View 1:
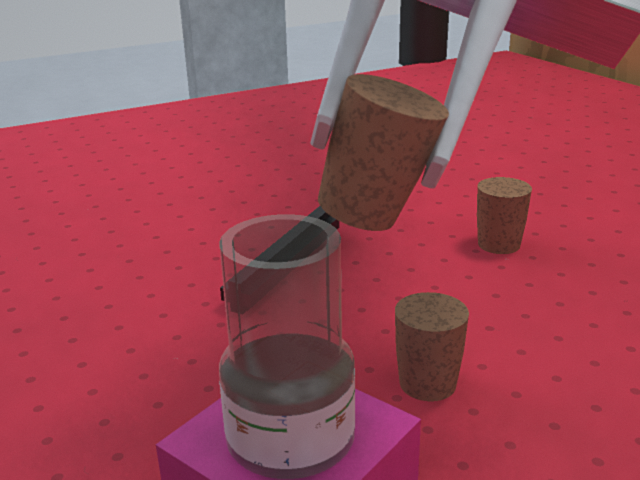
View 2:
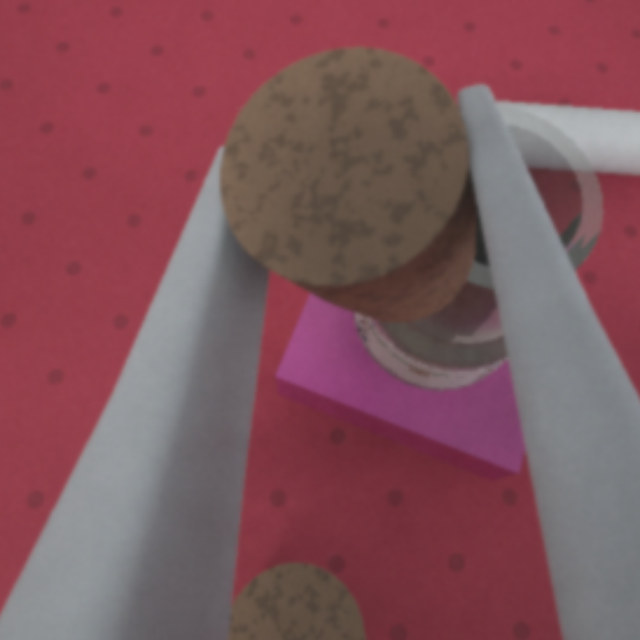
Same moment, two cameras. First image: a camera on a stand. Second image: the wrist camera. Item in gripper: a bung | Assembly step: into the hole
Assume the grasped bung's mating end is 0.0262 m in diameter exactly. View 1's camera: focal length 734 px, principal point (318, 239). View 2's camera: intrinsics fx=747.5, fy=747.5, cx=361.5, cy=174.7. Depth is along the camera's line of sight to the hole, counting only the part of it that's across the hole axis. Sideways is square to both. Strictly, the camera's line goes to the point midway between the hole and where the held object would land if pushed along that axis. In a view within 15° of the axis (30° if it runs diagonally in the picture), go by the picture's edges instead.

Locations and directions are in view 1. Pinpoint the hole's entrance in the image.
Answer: (280, 239)
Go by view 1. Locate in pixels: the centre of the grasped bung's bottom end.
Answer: (356, 209)
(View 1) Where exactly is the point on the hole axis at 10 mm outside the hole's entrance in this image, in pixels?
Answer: (278, 206)
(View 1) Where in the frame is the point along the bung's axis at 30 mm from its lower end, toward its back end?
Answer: (392, 109)
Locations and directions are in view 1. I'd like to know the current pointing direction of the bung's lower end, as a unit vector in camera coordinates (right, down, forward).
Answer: [-0.29, 0.84, 0.46]
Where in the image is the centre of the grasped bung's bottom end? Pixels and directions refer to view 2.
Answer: (399, 247)
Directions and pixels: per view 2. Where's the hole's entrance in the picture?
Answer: (503, 193)
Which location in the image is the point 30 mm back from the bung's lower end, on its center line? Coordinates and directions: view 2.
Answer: (348, 172)
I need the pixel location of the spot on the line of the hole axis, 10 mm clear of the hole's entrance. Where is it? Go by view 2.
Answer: (520, 166)
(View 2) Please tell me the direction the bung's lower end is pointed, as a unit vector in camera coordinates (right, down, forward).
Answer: [0.24, 0.37, 0.90]
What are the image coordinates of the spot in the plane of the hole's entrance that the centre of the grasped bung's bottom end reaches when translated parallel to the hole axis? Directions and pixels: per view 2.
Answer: (394, 260)
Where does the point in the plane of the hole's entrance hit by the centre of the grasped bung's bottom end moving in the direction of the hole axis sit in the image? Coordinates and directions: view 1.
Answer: (356, 228)
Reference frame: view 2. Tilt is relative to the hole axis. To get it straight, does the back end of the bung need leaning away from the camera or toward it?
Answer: Away from the camera
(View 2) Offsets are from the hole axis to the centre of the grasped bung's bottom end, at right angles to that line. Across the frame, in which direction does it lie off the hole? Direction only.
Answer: left
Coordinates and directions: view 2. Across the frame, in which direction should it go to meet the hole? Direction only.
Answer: right
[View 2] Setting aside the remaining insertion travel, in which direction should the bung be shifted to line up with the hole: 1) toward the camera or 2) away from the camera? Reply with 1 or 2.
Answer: 2
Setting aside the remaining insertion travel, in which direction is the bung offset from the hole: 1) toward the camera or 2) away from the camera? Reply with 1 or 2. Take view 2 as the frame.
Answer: 1
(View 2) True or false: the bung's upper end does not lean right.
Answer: true
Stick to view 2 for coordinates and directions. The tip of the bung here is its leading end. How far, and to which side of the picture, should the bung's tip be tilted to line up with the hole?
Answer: 14° to the left
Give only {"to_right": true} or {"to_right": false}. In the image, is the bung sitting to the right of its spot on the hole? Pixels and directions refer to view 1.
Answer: {"to_right": true}
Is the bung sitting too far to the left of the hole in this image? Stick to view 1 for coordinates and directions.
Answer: No
